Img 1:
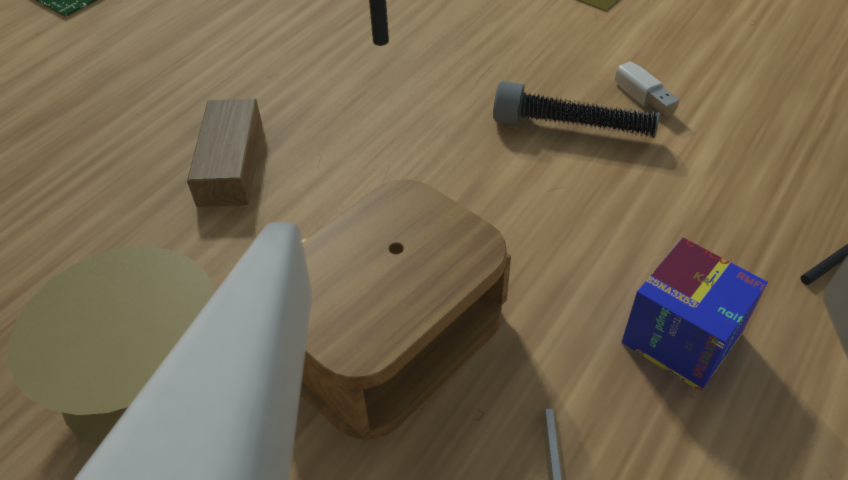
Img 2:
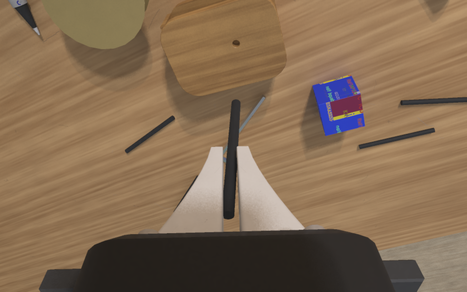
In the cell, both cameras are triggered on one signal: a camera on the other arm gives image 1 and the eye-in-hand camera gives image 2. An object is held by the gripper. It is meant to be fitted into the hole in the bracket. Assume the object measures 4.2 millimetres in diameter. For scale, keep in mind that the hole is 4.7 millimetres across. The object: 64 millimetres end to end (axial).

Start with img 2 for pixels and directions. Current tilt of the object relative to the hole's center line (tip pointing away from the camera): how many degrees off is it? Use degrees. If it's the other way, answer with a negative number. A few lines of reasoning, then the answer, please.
If it were straight, the object would be seen about 32° from end-on
It's seen about 34° from end-on
Its back end leans 34 - 32 = 2° further from the camera, so its tip points nearer to the camera
Answer: -2
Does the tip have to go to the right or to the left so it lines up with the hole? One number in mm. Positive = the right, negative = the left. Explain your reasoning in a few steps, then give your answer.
Tip at (236,103), hole at (236,44)
Gap along the axis ≈ 76.6 mm
Pushed straight in, it lands at (239,38)
Its miss has a component of 2.9 px to the right
Scale that way ≈ 1.58 px/mm
Offset = 2.9 / 1.58 = 1.8 mm
Answer: -1.8
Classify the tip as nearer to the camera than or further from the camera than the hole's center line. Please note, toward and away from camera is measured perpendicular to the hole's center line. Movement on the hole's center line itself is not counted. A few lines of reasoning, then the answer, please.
Img 2: tip at (236,103), hole at (236,44)
Img 1: tip at (380,40), hole at (396,248)
Let g be the gap along the axis, d the offset away from img 2's camera, and s the offset to the right in img 2
s ≈ 1.9 mm
In img 2 it looks 25.8 mm out along the axis: 0.38 g + 0.92 d - 0.01 s = 25.8
In img 1 it looks 53.3 mm out along the axis: 0.65 g - 0.7 d + 0.28 s = 53.3
Solving: g = 77.1 mm, d = -3.8 mm
Answer: Nearer
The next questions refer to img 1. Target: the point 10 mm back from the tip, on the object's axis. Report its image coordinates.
(378,6)
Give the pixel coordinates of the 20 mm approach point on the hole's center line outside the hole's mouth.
(392,206)
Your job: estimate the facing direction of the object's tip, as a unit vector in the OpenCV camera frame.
[0.02, 0.64, 0.77]
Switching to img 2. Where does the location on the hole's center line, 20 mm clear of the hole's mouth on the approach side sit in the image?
(235,57)
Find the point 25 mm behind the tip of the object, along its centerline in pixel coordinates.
(233,137)
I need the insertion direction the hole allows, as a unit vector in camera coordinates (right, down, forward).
[0.03, -0.63, 0.77]
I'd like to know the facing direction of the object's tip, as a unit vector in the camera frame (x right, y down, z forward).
[0.05, -0.65, 0.76]
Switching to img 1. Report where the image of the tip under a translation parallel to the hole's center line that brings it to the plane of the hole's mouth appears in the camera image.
(396,238)
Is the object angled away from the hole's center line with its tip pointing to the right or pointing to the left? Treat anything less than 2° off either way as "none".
none
